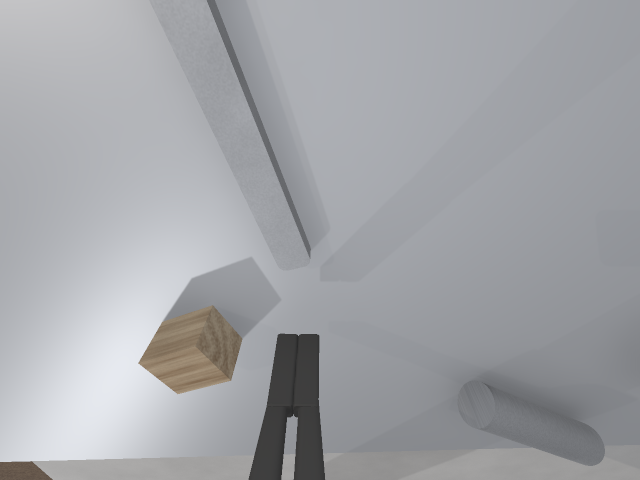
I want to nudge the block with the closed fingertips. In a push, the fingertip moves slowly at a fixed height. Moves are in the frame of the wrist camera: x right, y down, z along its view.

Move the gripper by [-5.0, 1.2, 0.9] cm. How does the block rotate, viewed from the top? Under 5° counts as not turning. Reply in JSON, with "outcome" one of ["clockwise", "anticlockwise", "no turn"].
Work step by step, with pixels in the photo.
The push goes from [298, 339] to [201, 358].
In the photo, it goes mostly left.
The center of mass is at [195, 349]. Projected to the push's height, it's at [190, 361].
The push's line passes through the center of mass.
Pushing left, through the center of mass, slides it with almost no turn.
Answer: {"outcome": "no turn"}

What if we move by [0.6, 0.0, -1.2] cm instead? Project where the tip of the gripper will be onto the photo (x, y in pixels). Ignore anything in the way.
[310, 349]

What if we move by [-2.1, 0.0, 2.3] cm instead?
[264, 325]

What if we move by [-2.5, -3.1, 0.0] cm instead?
[247, 274]

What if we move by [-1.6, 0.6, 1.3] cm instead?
[269, 343]
